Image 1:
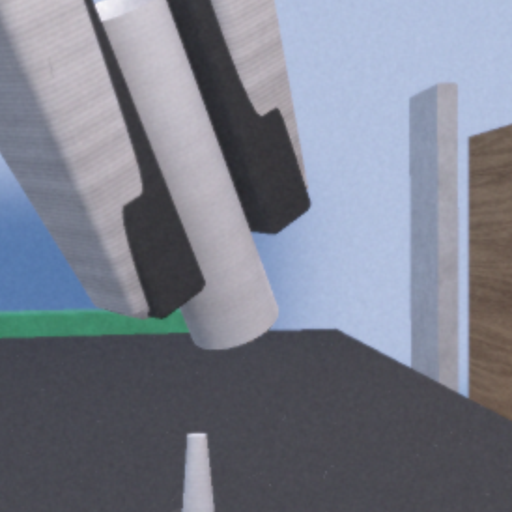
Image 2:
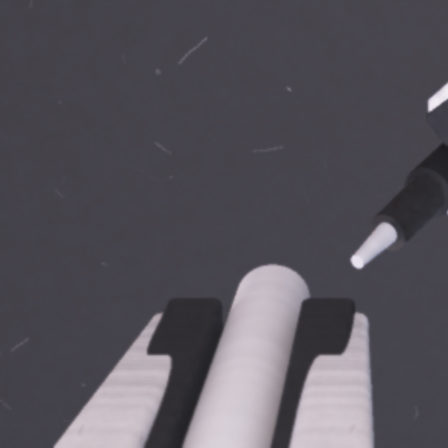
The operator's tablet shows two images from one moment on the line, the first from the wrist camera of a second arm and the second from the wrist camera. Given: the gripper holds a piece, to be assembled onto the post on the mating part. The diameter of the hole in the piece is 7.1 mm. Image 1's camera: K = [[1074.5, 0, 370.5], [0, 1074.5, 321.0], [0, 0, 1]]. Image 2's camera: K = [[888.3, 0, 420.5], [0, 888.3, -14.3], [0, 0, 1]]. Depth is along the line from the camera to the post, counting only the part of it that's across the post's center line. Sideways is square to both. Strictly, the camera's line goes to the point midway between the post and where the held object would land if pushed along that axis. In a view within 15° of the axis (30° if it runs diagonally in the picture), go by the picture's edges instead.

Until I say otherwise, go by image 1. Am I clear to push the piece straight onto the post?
No. Tilt the piece's rear end 18 deg right and 24 deg away from the camera, pivoting on its leading end. Shift the piece 4.4 mm left and 4.7 mm toward the camera. Then guide it straight on.
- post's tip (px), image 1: x=196, y=435
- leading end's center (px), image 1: x=236, y=326
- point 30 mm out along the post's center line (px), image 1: x=191, y=148
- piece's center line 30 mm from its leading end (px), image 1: x=135, y=66
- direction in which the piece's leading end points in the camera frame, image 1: [0.26, 0.83, 0.49]
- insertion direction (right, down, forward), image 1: [0.01, 1.00, 0.07]
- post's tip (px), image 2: x=357, y=261
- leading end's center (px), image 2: x=273, y=297
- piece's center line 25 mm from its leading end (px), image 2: x=239, y=422
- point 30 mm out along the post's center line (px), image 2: x=215, y=399
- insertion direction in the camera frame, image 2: [0.48, -0.27, 0.83]
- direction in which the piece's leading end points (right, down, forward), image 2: [-0.01, -0.20, 0.98]
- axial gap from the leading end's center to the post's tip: 11.1 mm
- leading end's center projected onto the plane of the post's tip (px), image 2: x=320, y=254
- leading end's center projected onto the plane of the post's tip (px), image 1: x=238, y=426
